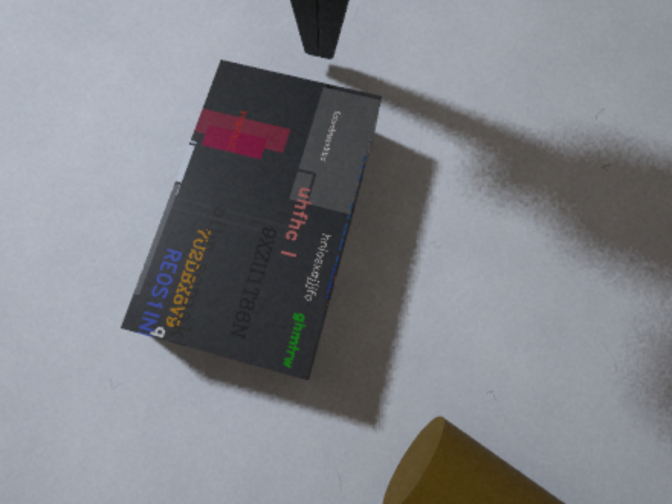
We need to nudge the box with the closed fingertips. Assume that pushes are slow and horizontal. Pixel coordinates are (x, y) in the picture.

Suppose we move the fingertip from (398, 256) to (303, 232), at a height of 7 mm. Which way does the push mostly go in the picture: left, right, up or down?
left

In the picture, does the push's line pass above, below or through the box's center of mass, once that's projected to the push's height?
Through it

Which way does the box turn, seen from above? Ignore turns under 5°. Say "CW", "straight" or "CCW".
straight
